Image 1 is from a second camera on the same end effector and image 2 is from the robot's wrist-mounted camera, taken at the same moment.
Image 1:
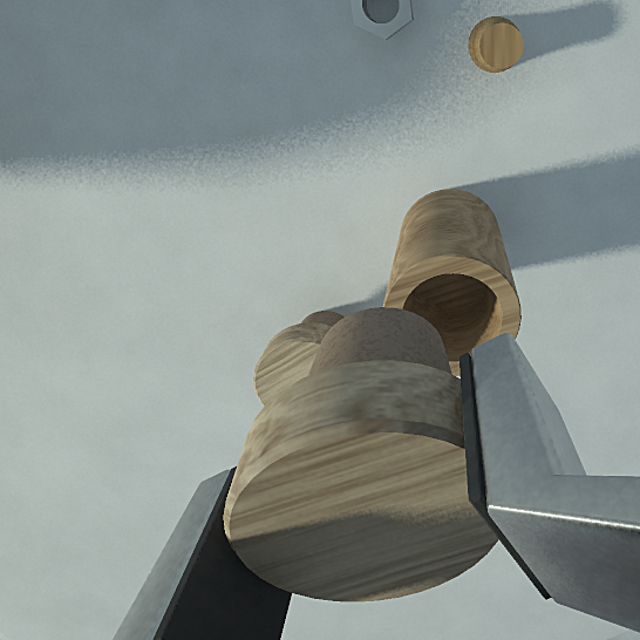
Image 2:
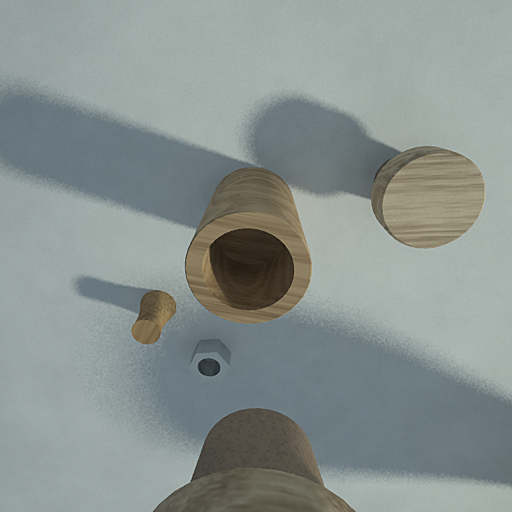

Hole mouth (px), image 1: (452, 318)
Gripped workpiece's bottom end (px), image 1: (382, 356)
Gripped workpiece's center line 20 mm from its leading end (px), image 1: (377, 452)
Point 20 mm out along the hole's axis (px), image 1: (453, 364)
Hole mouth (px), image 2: (248, 271)
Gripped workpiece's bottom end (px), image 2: (257, 457)
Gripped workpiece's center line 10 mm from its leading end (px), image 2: (256, 506)
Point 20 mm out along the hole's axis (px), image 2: (245, 311)
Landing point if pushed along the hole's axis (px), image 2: (258, 330)
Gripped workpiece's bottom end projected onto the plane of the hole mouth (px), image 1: (400, 263)
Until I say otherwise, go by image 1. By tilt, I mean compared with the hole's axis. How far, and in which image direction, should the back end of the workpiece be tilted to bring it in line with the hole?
5° to the left
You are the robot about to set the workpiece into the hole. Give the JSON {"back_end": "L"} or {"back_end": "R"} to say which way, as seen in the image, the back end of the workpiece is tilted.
{"back_end": "R"}
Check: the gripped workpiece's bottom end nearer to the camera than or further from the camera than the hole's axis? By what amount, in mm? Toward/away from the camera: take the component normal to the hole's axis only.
Nearer, 16.5 mm
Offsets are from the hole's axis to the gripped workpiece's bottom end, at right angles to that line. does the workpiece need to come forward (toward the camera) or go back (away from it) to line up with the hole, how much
back, 16.5 mm
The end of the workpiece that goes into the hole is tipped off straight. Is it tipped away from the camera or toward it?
toward
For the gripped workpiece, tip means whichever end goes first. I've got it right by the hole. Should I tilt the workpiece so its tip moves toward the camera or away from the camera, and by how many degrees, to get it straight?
Tip away from the camera, 8°
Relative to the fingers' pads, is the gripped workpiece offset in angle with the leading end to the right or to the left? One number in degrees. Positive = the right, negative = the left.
0
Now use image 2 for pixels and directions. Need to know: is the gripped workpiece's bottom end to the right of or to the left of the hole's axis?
Right
